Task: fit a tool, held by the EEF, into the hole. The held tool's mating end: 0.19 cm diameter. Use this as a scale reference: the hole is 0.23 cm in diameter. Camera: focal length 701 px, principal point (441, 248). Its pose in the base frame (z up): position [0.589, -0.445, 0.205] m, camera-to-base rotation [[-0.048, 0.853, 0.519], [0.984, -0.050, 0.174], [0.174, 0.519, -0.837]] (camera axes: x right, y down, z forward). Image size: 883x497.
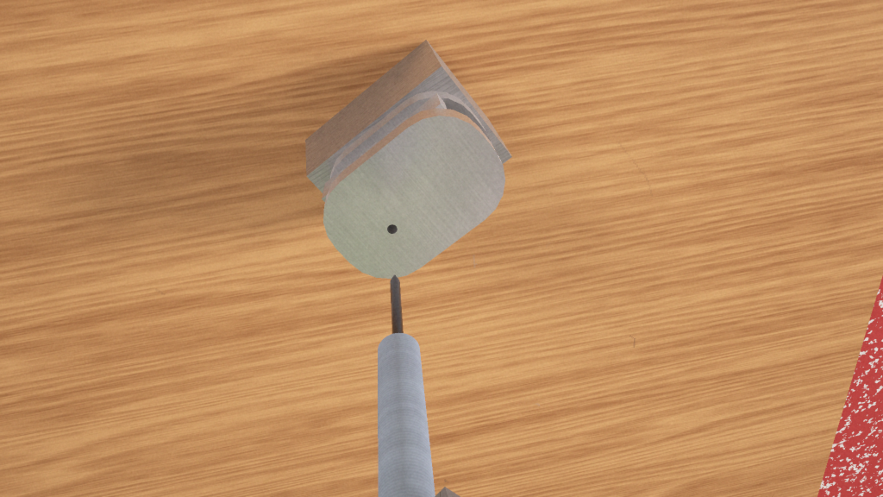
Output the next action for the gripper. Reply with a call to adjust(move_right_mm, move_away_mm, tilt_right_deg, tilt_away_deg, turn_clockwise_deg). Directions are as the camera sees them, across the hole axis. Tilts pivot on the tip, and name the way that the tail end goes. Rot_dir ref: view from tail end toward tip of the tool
adjust(-0.1, -0.1, 0, 0, 0)
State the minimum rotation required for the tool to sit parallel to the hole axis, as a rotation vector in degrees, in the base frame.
[0, 0, 0]
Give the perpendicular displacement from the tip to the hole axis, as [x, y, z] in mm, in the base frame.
[-0.1, -0.1, 0.0]
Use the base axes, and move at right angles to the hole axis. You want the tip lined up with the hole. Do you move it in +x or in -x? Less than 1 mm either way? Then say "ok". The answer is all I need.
ok
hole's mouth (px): (392, 229)
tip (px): (394, 275)
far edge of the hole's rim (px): (392, 233)
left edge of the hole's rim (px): (387, 229)
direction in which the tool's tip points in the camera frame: [-0.09, -0.41, 0.91]
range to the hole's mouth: 16.0 cm
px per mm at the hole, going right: 4.4
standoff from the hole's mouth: 23.1 mm
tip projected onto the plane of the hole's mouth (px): (392, 229)
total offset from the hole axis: 0.2 mm
